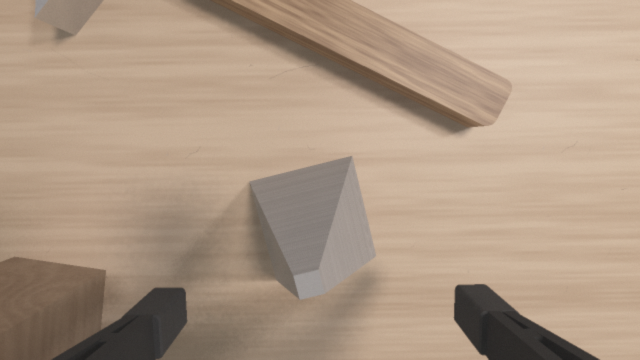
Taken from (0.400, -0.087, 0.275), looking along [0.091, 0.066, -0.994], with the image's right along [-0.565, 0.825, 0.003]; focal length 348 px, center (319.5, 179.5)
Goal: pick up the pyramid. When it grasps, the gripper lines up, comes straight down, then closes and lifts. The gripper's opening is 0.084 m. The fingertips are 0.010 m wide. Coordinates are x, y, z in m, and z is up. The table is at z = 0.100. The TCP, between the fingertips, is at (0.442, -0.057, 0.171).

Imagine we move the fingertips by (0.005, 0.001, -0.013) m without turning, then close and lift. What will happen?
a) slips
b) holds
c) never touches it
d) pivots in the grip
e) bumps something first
a

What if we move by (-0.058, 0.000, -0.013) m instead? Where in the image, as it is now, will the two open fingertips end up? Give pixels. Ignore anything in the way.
(292, 151) and (541, 149)

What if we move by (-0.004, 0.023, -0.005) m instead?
(258, 327) and (511, 324)

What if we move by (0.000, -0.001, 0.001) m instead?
(183, 305) and (452, 302)

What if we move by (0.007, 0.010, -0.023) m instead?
(221, 306) and (439, 303)

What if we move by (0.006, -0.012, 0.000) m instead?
(144, 299) and (412, 297)
